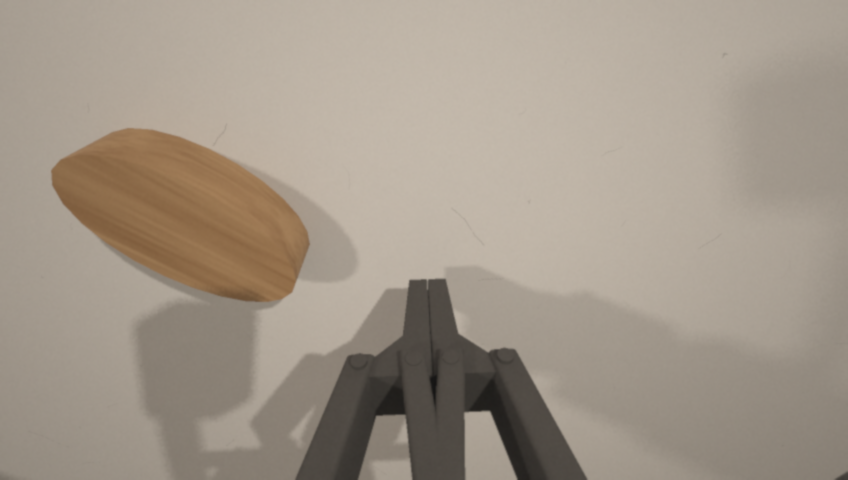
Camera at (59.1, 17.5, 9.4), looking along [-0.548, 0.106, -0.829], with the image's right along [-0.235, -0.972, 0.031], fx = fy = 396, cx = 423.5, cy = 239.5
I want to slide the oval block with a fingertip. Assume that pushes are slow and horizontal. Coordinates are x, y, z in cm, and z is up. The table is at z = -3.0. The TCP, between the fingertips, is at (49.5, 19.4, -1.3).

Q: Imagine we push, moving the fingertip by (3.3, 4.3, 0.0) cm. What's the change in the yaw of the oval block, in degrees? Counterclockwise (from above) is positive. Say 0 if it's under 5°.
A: 0

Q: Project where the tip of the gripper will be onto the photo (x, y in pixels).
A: (278, 252)

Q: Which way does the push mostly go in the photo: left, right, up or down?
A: left

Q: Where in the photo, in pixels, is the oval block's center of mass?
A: (200, 219)

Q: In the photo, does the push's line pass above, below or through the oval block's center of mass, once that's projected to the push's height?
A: Through it

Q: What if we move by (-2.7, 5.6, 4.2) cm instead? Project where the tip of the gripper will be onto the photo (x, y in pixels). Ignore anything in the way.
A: (287, 477)

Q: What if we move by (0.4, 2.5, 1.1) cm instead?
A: (354, 327)
